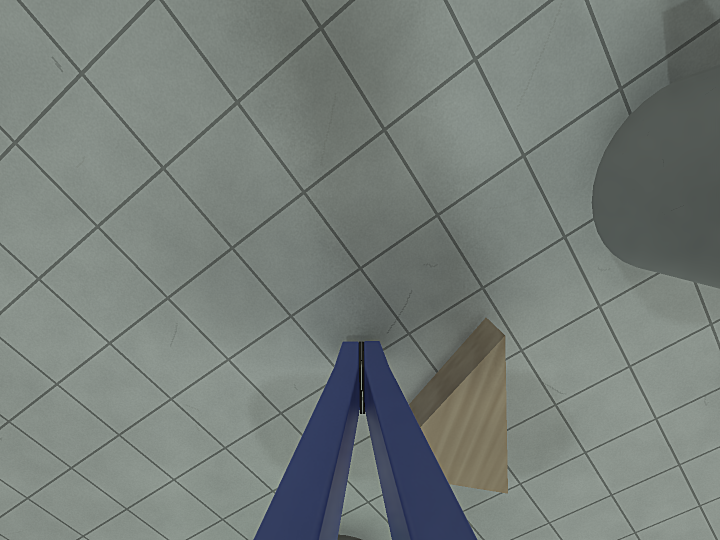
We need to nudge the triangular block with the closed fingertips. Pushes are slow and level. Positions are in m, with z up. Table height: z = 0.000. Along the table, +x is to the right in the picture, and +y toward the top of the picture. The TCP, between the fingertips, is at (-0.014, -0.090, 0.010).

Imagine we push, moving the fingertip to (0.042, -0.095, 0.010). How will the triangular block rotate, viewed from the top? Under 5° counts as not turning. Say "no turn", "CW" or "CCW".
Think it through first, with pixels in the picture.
The push goes from (361, 362) to (491, 371).
In the picture, it goes mostly right.
The center of mass is at (455, 424).
The push's line passes above the center of mass.
Pushing right, above the center of mass, turns it clockwise.
Answer: CW
